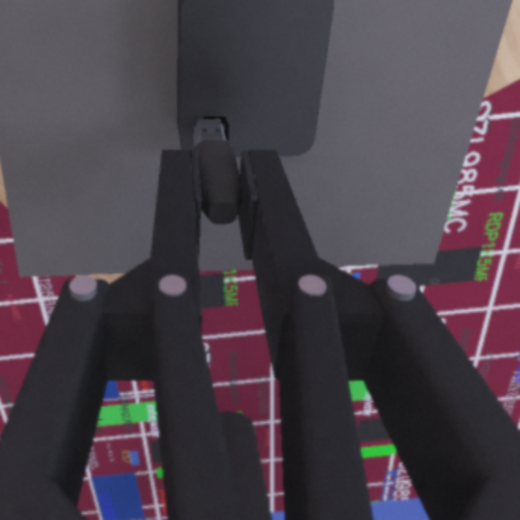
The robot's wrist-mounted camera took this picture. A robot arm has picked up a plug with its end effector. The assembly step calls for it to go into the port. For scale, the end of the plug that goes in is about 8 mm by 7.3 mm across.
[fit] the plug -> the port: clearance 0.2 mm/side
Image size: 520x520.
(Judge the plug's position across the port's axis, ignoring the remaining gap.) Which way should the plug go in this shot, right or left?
It should go right.
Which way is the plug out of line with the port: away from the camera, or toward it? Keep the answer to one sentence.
It is out of line toward the camera.
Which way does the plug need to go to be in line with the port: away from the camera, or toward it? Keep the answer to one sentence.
It needs to go away from the camera.
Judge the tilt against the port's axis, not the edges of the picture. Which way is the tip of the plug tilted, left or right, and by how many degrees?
Right, 2 degrees
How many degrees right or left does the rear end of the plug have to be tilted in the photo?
2° right.
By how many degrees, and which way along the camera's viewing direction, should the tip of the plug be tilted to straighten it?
6° away from the camera
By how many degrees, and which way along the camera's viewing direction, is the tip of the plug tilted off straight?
6° toward the camera
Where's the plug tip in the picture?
(208, 129)
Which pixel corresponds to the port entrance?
(214, 128)
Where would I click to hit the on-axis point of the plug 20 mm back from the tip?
(216, 174)
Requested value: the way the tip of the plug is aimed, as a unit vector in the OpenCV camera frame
[-0.04, -0.61, 0.79]
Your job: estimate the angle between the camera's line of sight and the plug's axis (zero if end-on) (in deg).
34
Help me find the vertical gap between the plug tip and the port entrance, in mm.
1.8
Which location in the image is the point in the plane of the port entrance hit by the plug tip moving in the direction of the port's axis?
(207, 126)
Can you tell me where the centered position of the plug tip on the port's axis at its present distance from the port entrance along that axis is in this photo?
(215, 131)
